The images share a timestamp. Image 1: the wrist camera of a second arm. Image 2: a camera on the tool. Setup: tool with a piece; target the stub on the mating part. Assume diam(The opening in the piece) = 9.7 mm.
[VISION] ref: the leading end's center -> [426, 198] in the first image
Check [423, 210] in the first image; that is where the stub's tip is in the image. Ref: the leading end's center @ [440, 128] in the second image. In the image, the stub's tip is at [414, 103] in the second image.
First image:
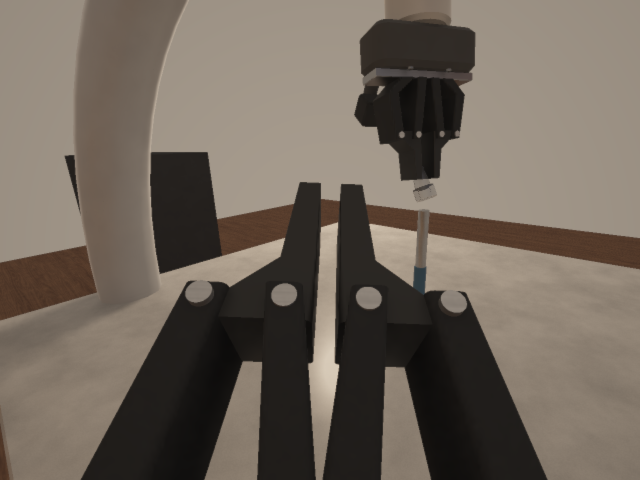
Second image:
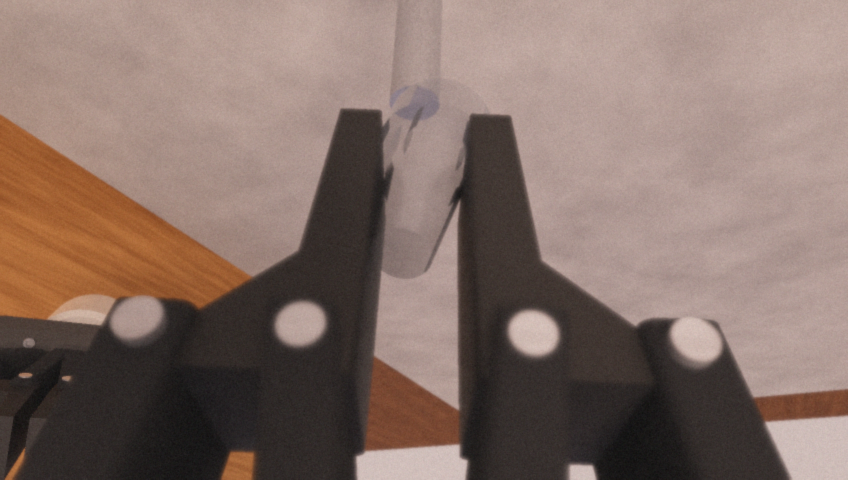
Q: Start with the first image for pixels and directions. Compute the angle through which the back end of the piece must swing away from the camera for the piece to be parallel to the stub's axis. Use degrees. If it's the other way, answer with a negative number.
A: -16.1
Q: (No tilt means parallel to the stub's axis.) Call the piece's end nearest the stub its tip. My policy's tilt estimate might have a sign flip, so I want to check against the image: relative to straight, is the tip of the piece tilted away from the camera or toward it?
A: The tip is tilted toward the camera.
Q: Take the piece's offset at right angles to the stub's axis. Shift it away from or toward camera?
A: Toward
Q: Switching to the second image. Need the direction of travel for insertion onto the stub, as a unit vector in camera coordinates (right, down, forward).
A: [0.03, -0.86, 0.51]
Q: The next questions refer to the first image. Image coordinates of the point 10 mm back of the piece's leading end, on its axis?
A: [423, 187]
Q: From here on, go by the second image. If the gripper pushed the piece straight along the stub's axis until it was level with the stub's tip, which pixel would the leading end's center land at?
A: [441, 90]
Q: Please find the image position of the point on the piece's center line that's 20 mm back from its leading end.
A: [422, 186]
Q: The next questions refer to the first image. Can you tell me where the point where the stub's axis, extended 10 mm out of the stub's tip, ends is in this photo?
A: [424, 198]
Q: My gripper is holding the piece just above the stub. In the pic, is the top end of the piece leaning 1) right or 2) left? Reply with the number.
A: 2
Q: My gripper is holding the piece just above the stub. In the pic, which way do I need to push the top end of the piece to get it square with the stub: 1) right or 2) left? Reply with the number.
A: 1
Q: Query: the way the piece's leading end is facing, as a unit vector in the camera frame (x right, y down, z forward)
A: [0.29, 0.96, -0.05]
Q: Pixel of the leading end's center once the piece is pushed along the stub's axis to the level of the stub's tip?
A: [426, 208]
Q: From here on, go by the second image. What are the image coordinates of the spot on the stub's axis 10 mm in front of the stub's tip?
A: [412, 147]
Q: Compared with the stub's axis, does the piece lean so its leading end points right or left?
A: right
